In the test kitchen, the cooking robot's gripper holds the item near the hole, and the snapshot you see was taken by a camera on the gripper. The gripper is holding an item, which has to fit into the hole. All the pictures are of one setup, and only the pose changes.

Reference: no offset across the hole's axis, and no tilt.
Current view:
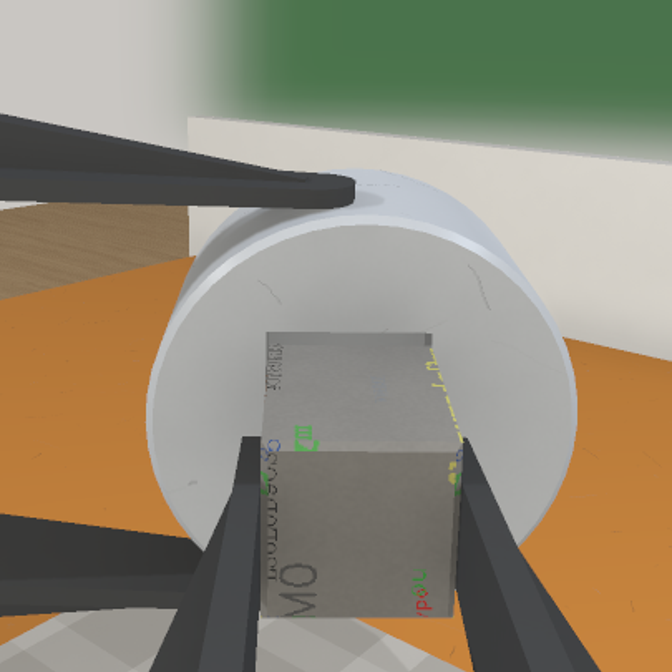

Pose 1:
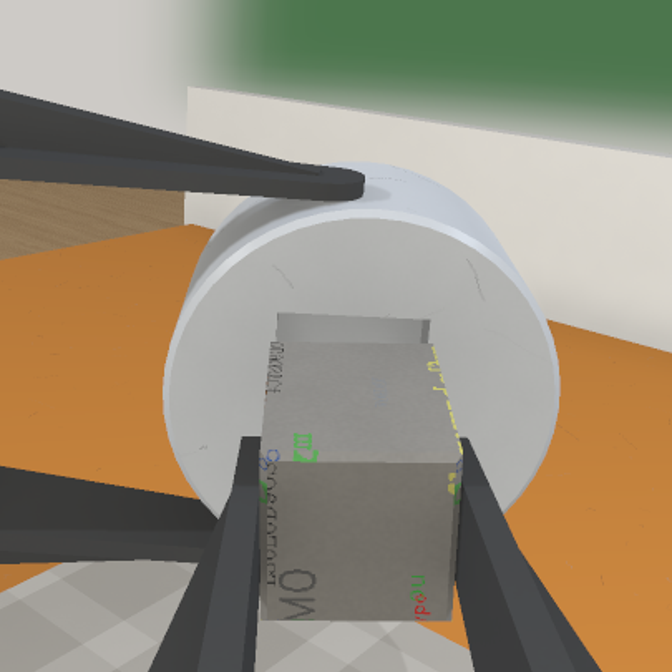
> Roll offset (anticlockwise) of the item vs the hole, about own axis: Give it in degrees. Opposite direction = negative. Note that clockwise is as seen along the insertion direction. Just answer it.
2

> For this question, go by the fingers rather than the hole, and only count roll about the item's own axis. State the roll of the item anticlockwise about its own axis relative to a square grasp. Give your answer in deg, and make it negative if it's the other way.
0

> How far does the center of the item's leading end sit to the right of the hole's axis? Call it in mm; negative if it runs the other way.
-0.3

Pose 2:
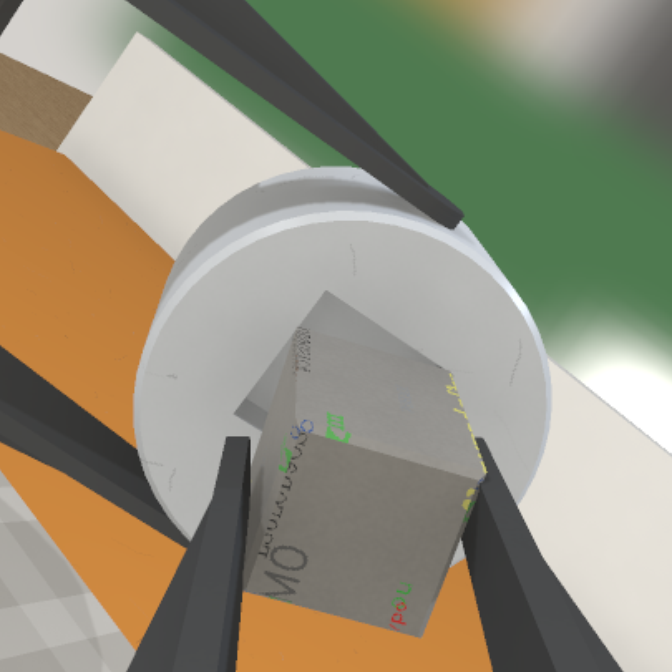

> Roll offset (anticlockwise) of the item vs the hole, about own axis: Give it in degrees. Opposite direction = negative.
18

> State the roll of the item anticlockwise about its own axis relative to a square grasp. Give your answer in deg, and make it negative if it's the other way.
-17

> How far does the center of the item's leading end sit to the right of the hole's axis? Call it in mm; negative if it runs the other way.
0.2

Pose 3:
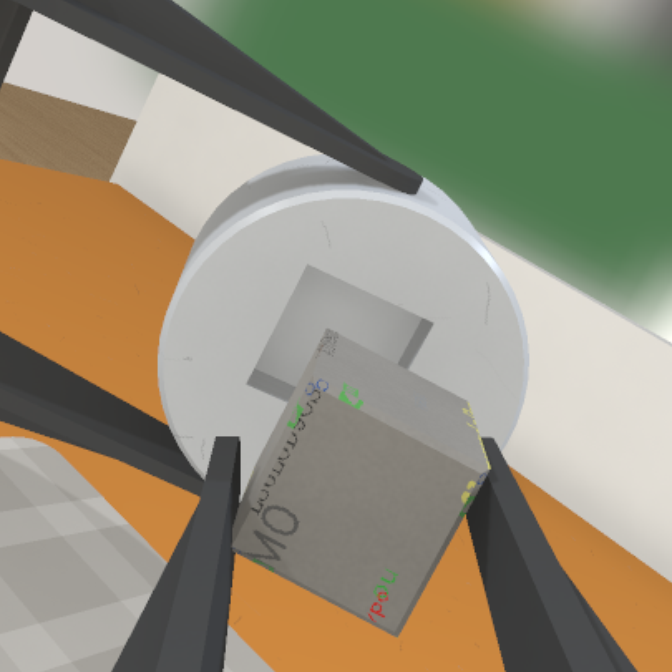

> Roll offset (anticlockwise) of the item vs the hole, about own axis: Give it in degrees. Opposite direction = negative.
-1

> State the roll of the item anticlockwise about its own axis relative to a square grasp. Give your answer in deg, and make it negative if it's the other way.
-26

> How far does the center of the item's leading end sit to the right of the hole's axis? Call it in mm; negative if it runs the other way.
2.2

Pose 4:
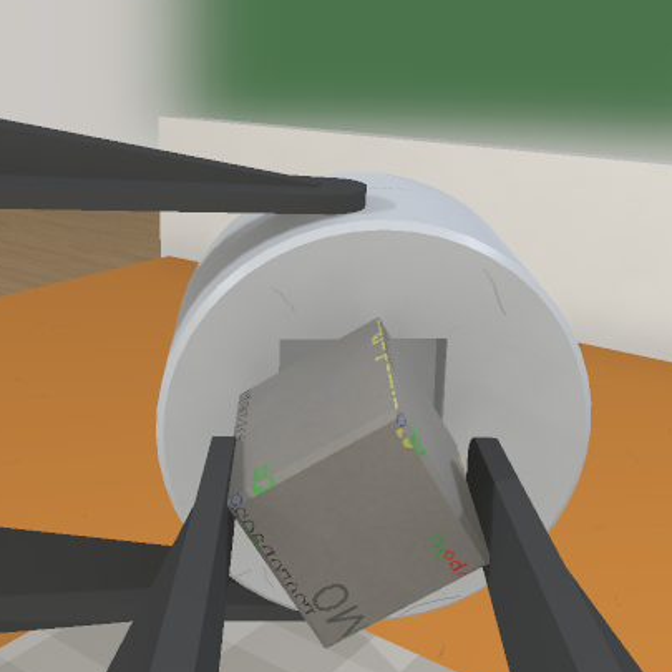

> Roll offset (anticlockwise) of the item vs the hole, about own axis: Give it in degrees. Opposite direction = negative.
32

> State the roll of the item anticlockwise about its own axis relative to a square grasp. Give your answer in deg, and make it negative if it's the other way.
32

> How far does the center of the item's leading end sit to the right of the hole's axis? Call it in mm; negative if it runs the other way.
-2.0

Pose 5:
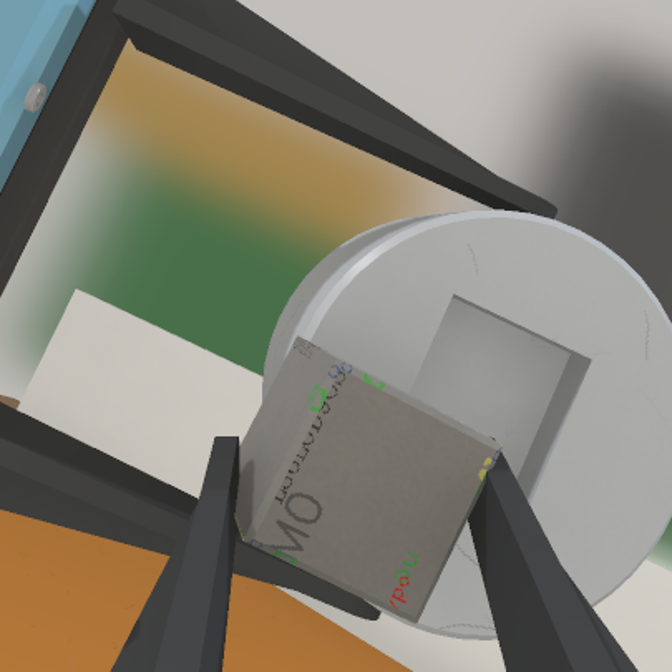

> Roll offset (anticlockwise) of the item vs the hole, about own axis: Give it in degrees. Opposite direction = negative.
-3

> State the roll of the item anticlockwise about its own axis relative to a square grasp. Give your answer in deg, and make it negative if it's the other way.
-27

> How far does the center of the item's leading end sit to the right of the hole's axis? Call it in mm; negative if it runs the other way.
-27.4
